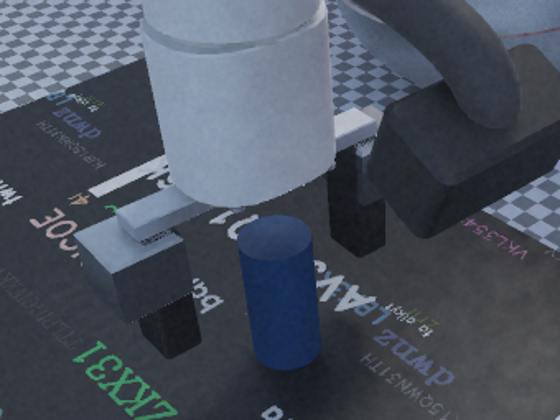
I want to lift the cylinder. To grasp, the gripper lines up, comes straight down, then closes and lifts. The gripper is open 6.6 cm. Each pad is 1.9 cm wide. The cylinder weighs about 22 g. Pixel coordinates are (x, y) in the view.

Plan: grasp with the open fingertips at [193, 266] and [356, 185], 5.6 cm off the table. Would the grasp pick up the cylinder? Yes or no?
No
